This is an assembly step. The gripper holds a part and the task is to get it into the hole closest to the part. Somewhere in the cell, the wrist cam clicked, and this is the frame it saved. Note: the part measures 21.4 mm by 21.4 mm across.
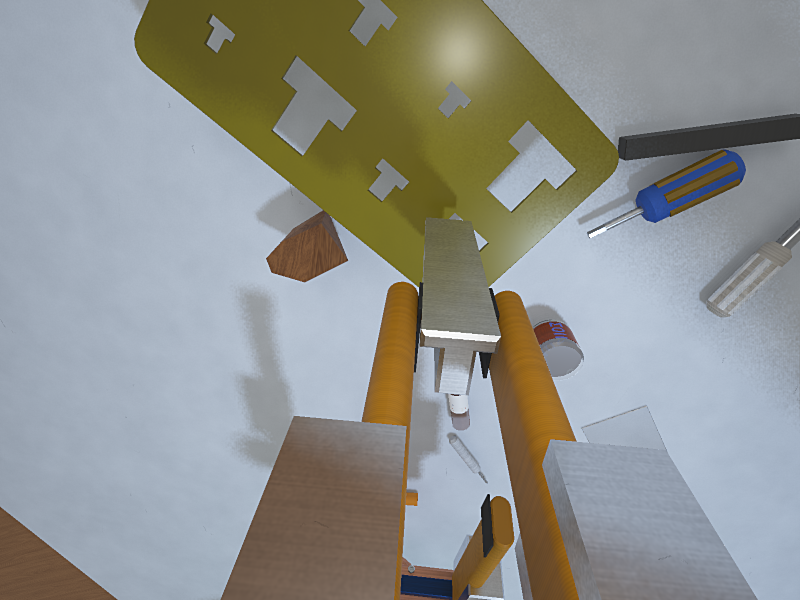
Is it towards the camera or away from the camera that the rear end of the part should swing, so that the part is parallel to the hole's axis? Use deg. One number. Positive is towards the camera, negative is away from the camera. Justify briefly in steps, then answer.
If it were straight, the part would be seen about 20° from end-on
It's seen about 21° from end-on
Its rear end leans 21 - 20 = 1° away from the camera, so its leading end points towards the camera
=> 1
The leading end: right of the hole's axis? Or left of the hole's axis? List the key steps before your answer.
Leading end at (446, 239), hole at (455, 244)
Gap along the axis ≈ 14.9 mm
Pushed straight in, it lands at (445, 229)
Its miss has a component of 8.9 px left
Scale that way ≈ 1.93 px/mm
Offset = 8.9 / 1.93 = 4.6 mm
=> Left
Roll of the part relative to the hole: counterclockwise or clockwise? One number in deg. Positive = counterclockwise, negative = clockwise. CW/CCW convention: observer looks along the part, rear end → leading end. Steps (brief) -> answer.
Across its leading end, its midline runs from (426, 238) to (465, 241)
Matched to the hole, that would run from (431, 227) to (460, 251)
So it's rolled about 37° counterclockwise
=> 37
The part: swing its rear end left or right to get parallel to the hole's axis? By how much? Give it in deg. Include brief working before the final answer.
Leading end at (446, 239)
50 mm back along its center line: (449, 285)
If it were straight, that would be at (447, 284)
The difference has a component of 2.1 px right
At about 2.63 px/mm, that's 2.1 / 2.63 = 0.8 mm
Its rear end leans asin(0.8 / 50) = 1° that way, so its leading end points left
=> 1 deg left
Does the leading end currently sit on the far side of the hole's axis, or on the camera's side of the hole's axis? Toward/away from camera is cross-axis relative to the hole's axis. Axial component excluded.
Camera's side
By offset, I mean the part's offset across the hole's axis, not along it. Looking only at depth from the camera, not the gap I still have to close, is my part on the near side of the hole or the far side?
It's on the near side.
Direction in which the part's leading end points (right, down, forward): [0.06, -0.48, 0.87]
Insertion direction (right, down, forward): [0.08, -0.47, 0.88]
